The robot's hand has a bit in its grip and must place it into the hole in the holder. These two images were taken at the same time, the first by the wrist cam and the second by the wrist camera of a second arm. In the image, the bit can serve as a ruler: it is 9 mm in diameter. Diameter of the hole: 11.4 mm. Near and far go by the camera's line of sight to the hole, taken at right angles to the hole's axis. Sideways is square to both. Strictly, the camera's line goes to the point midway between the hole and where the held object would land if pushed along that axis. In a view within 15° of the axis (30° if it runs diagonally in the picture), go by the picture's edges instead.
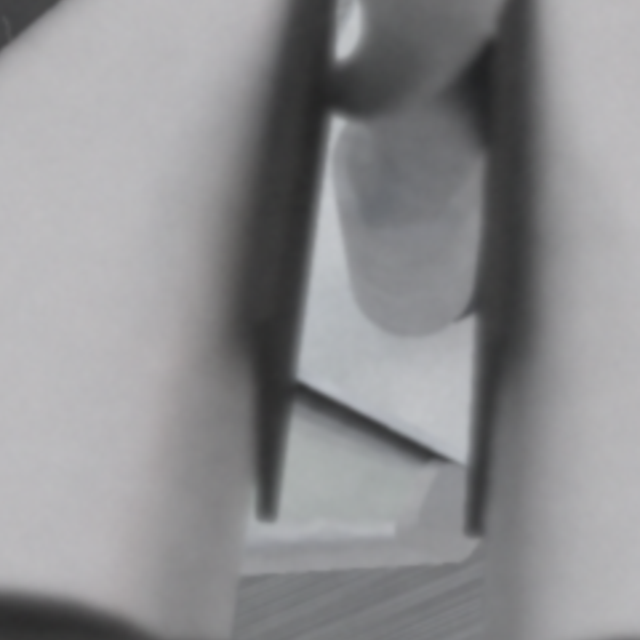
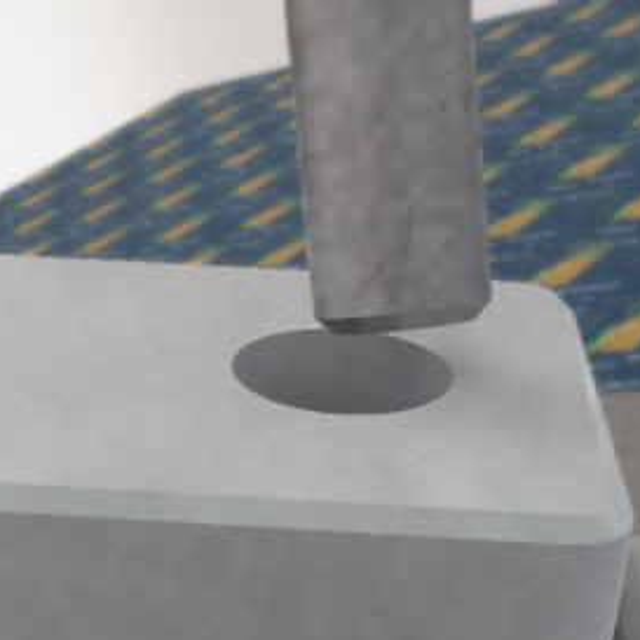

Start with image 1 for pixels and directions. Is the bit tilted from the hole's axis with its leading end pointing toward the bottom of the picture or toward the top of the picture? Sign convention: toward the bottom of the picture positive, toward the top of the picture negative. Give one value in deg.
10

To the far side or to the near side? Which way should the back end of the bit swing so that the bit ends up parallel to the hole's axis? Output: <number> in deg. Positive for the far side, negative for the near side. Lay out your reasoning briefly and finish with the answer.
Leading end at (411,278)
50 mm back along its center line: (407,77)
If it were straight, that would be at (69,97)
The difference has a component of 254.6 px to the near side
At about 17.37 px/mm, that's 254.6 / 17.37 = 14.7 mm
Its back end leans asin(14.7 / 50) = 17° that way, so its leading end points to the far side
Answer: 17

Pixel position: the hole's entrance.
(440,247)

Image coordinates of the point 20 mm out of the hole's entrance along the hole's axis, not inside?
(337,187)

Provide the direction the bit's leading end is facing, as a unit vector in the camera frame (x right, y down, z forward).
[0.00, 0.31, 0.95]

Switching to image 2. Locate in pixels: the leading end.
(403,326)

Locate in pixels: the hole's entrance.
(341,369)

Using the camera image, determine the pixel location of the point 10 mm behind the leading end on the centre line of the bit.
(387,120)

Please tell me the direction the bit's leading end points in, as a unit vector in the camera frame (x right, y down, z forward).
[0.11, 0.96, 0.25]

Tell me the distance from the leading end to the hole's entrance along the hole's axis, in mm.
2.5 mm

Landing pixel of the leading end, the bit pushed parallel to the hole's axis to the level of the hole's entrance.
(399,372)

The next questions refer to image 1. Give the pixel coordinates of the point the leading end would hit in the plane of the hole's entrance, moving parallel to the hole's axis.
(423,284)

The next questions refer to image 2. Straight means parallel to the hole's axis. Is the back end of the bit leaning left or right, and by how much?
Left, 10°
